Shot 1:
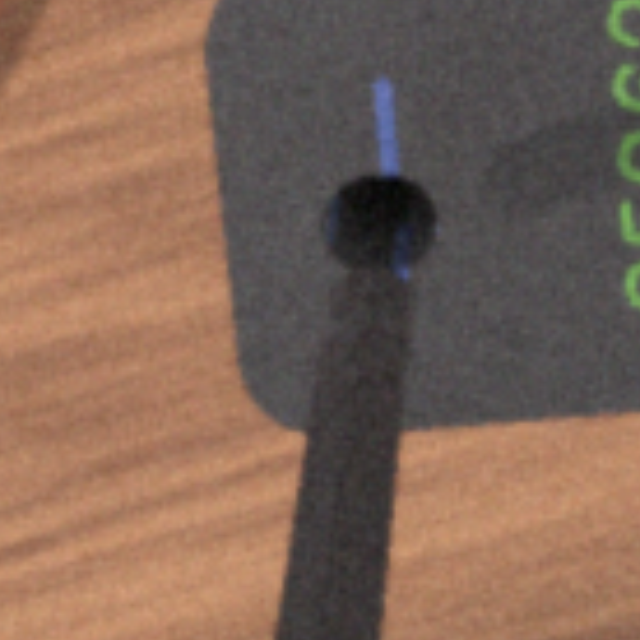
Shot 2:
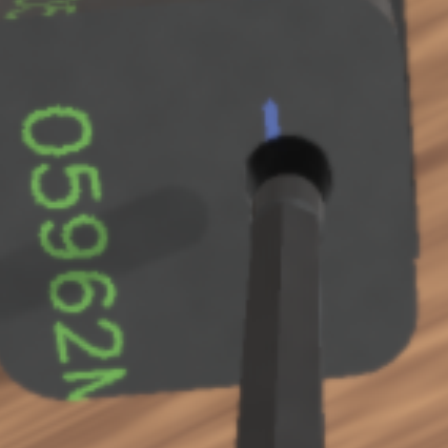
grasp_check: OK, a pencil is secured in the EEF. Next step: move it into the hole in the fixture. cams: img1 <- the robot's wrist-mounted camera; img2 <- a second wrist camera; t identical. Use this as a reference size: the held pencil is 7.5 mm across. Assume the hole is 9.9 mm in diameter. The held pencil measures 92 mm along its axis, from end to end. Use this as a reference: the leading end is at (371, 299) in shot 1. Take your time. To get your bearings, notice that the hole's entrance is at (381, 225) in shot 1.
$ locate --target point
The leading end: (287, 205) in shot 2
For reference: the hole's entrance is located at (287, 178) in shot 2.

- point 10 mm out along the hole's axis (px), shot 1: (372, 282)
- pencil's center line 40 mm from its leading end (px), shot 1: (333, 602)
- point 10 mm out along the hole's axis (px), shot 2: (287, 210)
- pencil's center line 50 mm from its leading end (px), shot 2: (282, 412)
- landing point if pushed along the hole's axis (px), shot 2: (287, 170)
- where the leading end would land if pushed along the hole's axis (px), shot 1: (381, 236)

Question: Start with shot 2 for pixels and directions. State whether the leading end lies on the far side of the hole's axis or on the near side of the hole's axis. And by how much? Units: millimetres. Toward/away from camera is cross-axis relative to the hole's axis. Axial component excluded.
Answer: near side, 1.0 mm

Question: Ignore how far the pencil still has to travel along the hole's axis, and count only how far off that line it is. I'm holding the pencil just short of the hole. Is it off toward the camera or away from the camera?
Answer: It's off toward the camera.

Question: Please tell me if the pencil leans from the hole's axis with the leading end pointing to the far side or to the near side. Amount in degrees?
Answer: far side, 1°

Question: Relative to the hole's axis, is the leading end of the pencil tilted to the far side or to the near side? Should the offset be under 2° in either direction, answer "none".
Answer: none
